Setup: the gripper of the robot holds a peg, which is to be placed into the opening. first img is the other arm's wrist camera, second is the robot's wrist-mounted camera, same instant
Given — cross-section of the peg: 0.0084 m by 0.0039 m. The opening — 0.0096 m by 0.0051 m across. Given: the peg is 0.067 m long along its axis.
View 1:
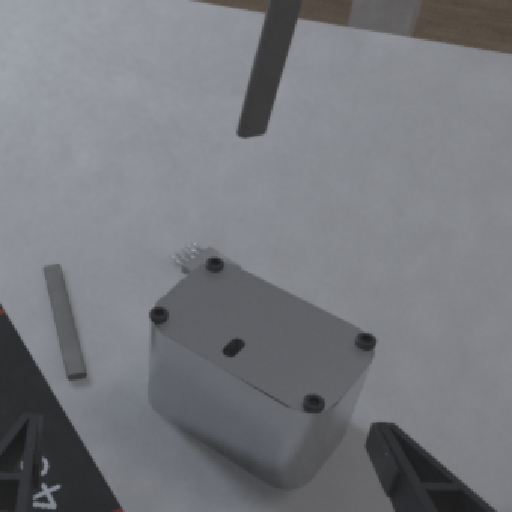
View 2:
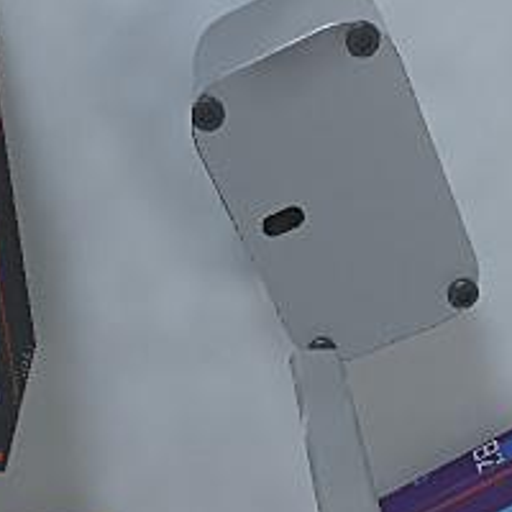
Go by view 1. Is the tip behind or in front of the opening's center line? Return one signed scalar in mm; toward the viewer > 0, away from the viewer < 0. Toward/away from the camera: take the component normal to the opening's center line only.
-7.4
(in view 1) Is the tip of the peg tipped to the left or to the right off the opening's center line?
left
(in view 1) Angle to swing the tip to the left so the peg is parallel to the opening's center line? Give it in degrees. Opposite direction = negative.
-6
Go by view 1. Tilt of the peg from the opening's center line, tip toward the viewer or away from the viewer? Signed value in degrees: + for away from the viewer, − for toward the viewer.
2
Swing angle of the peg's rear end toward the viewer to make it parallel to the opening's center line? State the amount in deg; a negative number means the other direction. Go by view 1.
-2
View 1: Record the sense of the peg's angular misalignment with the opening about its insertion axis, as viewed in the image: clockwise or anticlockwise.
clockwise
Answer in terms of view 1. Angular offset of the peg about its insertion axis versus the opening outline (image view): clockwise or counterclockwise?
clockwise
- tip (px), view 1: (251, 132)
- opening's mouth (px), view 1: (233, 347)
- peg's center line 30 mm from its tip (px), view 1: (279, 23)
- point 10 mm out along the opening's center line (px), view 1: (237, 327)
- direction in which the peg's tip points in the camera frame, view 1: [-0.05, 0.60, 0.80]
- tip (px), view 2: (315, 359)
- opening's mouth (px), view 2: (283, 221)
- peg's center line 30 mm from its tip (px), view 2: (342, 479)
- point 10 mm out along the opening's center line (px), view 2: (285, 240)
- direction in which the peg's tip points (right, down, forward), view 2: [-0.05, -0.65, 0.76]
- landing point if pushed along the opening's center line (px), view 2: (288, 183)
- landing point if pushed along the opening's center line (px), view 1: (223, 330)
